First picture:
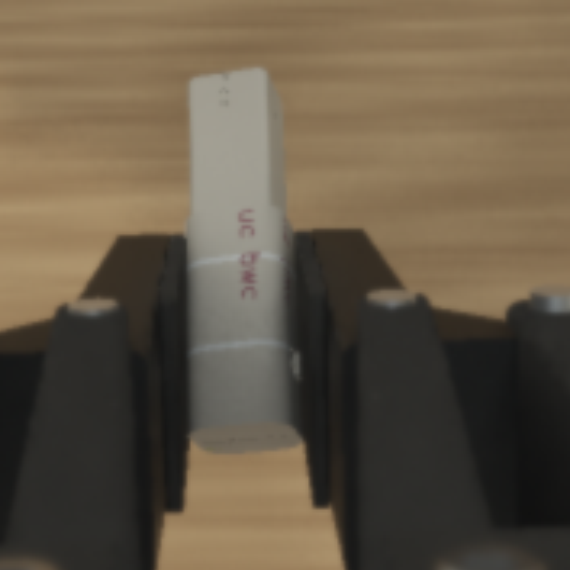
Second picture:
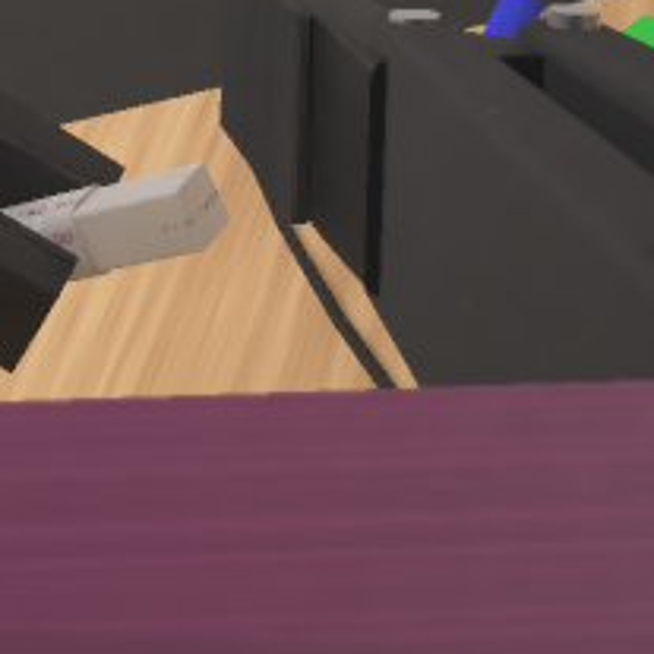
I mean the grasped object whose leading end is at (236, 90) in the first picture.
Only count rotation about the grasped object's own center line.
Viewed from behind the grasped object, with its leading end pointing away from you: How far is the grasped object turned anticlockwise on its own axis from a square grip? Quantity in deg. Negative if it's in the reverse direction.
13.9
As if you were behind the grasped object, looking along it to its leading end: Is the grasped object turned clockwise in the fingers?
No
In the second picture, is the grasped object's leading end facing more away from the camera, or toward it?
Toward
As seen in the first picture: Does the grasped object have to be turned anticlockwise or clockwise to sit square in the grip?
Clockwise
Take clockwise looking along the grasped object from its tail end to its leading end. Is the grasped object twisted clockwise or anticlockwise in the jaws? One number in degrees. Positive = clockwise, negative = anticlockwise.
-13.9
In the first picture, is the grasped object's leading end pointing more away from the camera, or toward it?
Away
